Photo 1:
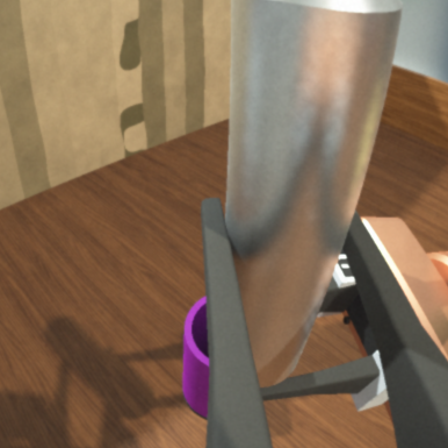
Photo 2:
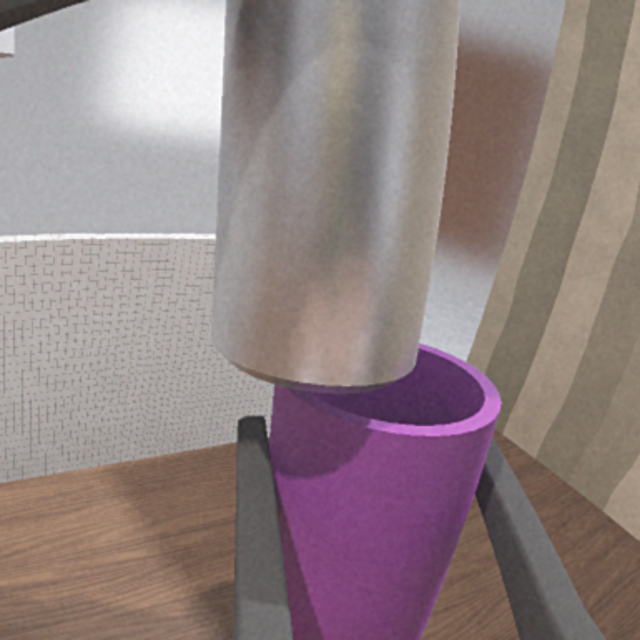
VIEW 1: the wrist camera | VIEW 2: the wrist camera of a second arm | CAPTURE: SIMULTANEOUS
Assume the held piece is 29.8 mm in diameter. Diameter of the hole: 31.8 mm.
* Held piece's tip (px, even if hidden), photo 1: (257,351)
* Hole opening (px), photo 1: (233,328)
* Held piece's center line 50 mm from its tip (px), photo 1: (278,260)
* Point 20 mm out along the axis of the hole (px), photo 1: (239,298)
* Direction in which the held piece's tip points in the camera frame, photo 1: [0.07, 0.73, 0.68]
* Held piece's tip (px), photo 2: (312,355)
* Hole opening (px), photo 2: (389,376)
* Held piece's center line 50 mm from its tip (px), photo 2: (342,4)
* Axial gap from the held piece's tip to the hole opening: 5 mm
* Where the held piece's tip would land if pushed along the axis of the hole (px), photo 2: (309,385)
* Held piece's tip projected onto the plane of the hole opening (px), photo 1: (255,358)
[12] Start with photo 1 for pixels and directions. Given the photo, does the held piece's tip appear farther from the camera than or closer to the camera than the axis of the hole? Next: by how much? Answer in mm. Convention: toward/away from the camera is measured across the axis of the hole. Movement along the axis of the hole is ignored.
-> Closer, 10 mm
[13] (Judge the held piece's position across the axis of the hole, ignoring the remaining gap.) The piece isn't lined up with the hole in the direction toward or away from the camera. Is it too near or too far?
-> Too near
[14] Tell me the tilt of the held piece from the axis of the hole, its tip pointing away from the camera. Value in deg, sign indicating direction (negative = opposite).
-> 0
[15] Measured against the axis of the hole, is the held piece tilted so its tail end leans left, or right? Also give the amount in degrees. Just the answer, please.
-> Left, 2°
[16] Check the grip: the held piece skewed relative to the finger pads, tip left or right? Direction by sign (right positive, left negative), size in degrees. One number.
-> 2
